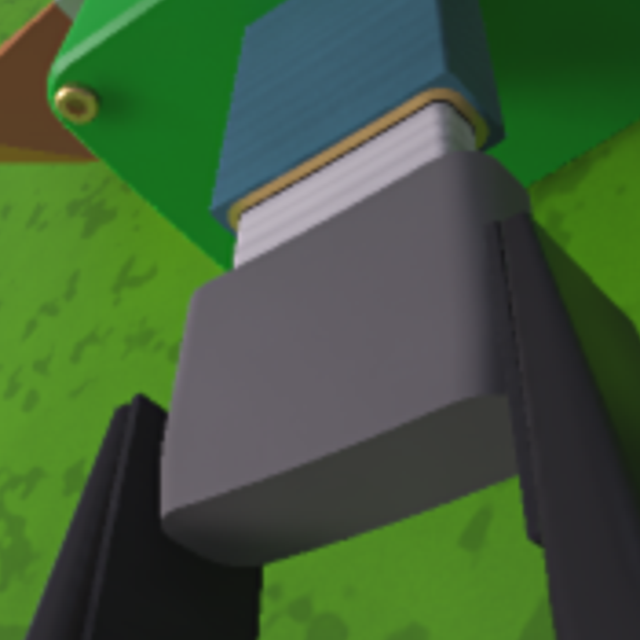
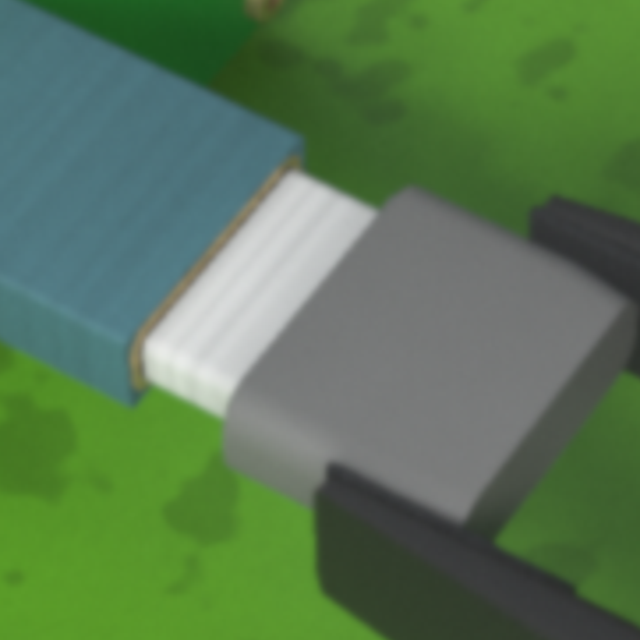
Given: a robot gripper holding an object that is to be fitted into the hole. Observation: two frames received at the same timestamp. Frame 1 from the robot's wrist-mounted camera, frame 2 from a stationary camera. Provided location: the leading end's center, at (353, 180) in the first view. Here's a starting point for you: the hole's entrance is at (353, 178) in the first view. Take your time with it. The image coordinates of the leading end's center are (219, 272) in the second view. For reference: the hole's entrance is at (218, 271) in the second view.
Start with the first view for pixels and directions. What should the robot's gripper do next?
It's lined up and straight, so push it straight in.
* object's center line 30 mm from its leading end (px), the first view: (349, 477)
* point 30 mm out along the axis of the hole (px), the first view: (350, 475)
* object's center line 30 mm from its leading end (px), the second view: (533, 429)
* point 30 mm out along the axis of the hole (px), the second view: (532, 428)
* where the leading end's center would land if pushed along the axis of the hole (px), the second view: (218, 271)
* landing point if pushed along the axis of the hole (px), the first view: (353, 178)
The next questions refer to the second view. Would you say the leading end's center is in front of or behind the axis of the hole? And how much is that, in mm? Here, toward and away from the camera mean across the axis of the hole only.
0.0 mm
